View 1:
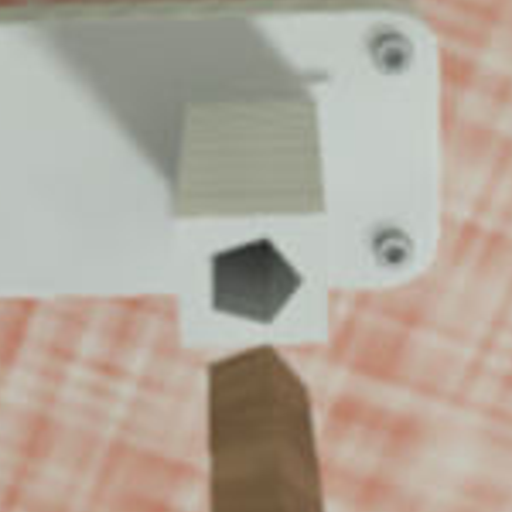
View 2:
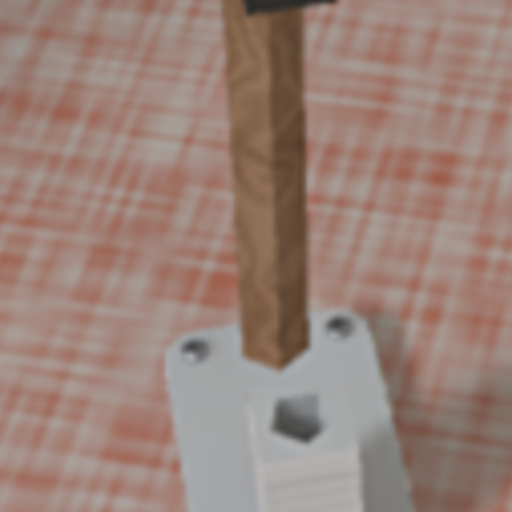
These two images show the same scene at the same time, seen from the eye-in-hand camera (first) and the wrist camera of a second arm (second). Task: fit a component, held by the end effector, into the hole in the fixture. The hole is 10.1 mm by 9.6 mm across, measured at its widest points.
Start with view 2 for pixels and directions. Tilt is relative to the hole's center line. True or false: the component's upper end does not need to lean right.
true

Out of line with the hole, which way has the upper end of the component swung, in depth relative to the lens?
Toward the lens

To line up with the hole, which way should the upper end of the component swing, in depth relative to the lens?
Away from the lens

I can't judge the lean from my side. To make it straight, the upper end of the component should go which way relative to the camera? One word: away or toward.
away

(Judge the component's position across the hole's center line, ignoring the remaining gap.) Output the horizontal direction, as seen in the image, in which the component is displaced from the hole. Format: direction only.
left
